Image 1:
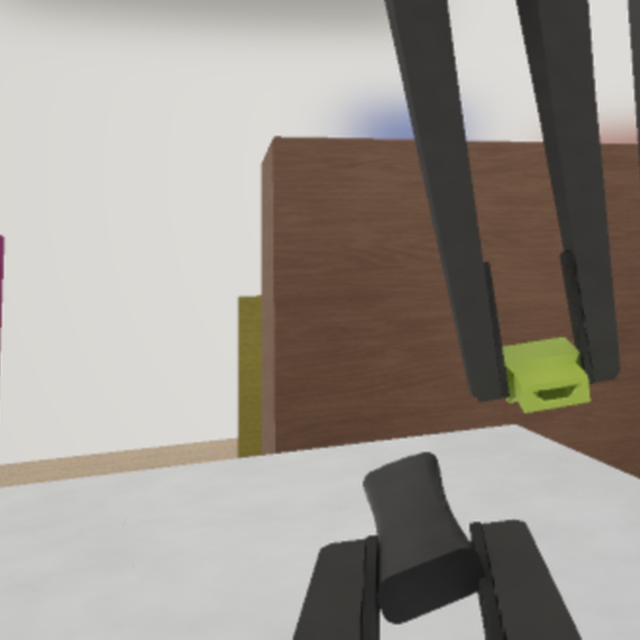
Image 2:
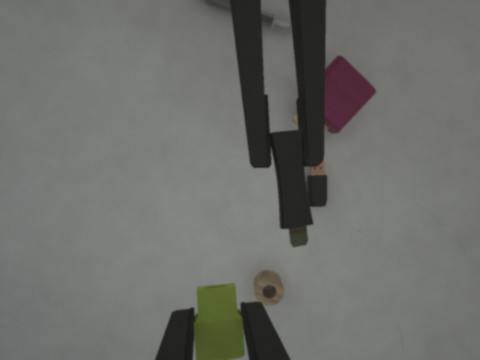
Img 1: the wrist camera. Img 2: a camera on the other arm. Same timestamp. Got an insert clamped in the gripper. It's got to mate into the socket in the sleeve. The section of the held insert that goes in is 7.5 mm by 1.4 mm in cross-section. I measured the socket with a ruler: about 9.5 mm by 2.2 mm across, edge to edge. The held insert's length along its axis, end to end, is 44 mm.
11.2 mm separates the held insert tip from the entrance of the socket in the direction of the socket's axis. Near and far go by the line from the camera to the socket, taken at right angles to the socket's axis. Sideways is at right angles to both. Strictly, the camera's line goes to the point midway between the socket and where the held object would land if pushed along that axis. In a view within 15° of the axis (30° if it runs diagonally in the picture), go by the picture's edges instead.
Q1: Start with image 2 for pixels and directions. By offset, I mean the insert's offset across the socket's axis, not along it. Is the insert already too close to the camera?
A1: No
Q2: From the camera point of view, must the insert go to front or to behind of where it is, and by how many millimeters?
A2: To front, 8 mm
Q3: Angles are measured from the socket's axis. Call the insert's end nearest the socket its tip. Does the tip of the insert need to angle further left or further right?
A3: Further left
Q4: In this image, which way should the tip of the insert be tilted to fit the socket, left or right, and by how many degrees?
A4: Left, 3 degrees
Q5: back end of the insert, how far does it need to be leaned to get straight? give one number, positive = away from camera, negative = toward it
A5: +6°
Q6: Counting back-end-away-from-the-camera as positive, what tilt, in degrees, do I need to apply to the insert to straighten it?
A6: 6 degrees
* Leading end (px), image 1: [397, 462]
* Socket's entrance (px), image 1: [556, 394]
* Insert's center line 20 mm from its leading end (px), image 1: [410, 506]
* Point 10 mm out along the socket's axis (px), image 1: [569, 412]
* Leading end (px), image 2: [299, 246]
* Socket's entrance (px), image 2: [216, 286]
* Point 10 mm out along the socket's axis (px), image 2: [214, 258]
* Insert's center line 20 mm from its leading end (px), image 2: [292, 194]
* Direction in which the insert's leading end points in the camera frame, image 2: [0.12, 0.99, 0.00]
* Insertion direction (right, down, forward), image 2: [0.07, 0.99, -0.09]
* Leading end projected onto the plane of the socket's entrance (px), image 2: [301, 275]
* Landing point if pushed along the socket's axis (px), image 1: [395, 437]
